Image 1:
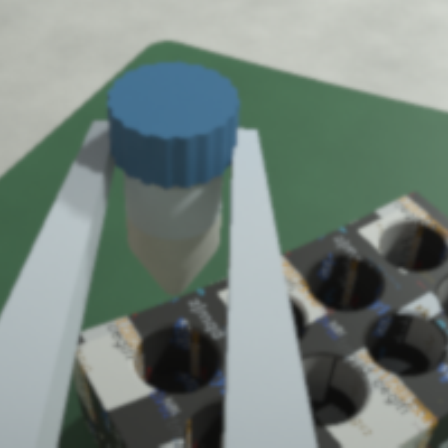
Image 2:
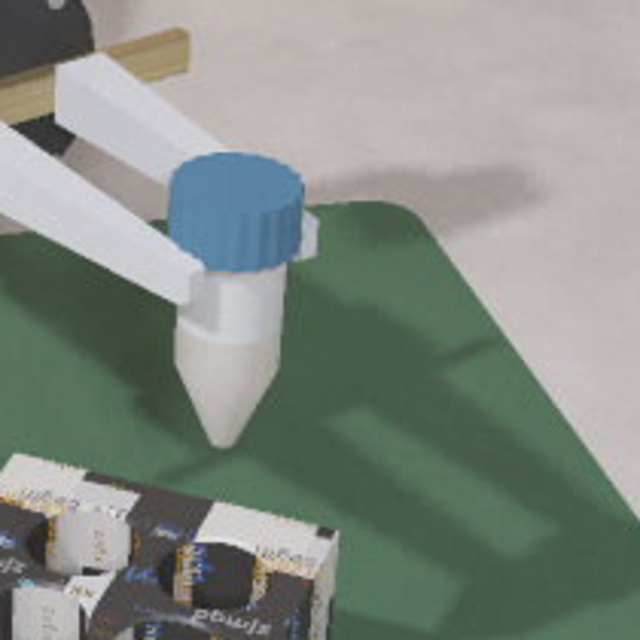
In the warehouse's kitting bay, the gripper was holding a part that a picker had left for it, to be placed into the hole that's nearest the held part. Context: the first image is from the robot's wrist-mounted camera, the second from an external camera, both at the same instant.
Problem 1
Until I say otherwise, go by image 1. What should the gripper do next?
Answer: It's lined up and straight, so push it straight in.
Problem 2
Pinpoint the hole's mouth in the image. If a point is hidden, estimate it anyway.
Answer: [176, 358]
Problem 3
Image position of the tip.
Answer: [174, 287]
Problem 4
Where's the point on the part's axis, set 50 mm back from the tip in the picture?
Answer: [173, 147]
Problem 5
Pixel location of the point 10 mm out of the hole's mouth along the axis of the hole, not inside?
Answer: [175, 339]
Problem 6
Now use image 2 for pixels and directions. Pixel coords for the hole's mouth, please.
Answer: [213, 571]
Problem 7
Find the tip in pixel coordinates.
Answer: [222, 440]
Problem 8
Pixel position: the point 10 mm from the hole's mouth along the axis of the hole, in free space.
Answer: [215, 535]
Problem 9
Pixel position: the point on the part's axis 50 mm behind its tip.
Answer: [233, 240]
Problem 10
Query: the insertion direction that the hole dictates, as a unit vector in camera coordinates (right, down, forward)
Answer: [-0.04, 0.91, 0.41]
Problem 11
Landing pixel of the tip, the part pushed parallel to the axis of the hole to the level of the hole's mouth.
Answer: [214, 571]
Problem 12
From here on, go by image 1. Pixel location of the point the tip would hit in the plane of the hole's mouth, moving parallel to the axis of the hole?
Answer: [175, 358]
